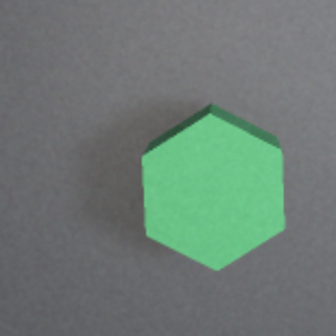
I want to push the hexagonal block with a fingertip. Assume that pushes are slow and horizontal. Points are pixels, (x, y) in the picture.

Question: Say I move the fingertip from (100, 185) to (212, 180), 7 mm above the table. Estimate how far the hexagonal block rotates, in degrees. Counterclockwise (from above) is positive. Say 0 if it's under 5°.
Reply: 0
